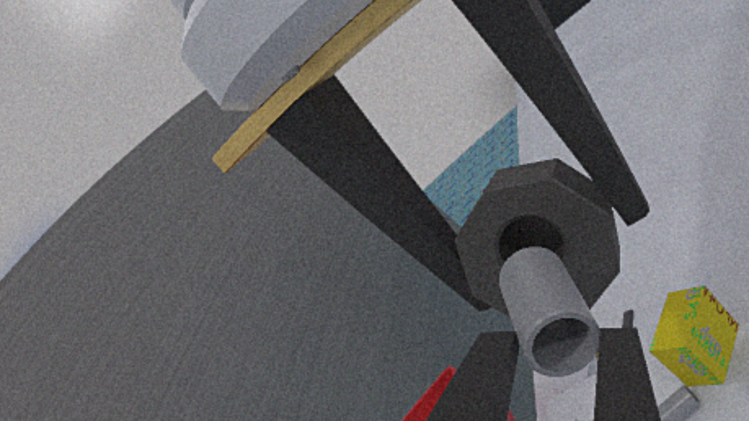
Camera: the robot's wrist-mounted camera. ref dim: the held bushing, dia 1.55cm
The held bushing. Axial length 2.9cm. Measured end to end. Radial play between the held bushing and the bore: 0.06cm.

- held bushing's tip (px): (532, 277)
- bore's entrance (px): (530, 249)
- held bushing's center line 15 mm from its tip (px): (546, 309)
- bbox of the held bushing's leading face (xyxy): [499, 247, 564, 306]

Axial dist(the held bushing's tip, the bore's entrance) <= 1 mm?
no
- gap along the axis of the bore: 14 mm
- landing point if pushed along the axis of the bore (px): (538, 252)

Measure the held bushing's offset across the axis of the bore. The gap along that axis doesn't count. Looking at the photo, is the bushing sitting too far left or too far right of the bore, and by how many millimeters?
Too far right, 2 mm

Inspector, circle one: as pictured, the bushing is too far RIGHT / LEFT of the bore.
Right

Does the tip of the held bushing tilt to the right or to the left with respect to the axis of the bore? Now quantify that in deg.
17.8° left

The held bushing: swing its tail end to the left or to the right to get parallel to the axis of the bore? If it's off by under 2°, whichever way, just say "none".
left

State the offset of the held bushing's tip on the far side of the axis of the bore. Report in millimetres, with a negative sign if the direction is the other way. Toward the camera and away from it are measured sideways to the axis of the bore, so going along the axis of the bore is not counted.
0
